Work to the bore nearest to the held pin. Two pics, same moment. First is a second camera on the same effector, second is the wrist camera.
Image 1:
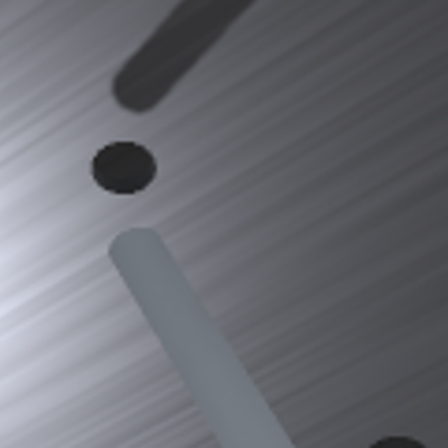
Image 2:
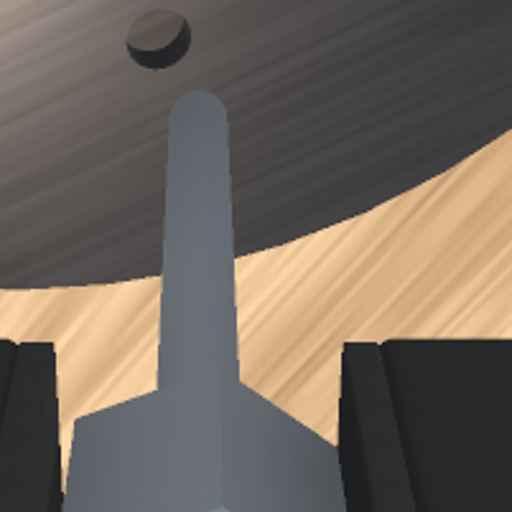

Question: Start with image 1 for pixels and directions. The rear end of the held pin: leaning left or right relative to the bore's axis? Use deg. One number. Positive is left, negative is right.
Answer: -14.7
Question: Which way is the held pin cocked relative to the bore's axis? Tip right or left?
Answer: left
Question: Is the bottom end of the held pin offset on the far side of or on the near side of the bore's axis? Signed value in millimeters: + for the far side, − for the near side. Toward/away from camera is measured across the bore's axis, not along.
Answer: 0.5
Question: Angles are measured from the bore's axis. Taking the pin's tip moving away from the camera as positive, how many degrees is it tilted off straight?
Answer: -10.8°
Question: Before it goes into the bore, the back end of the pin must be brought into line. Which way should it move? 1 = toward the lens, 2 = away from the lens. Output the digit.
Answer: 1
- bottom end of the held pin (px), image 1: (134, 247)
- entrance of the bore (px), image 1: (123, 168)
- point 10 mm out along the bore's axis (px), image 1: (132, 223)
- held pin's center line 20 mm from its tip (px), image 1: (236, 412)
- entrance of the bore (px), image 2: (159, 39)
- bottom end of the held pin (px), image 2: (198, 118)
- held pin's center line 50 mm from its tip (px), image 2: (198, 481)
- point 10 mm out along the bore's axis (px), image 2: (186, 103)
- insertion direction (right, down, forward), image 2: [-0.23, -0.67, 0.71]
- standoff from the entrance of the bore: 13.0 mm
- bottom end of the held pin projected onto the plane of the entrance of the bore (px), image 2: (161, 33)
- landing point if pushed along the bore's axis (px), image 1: (122, 173)
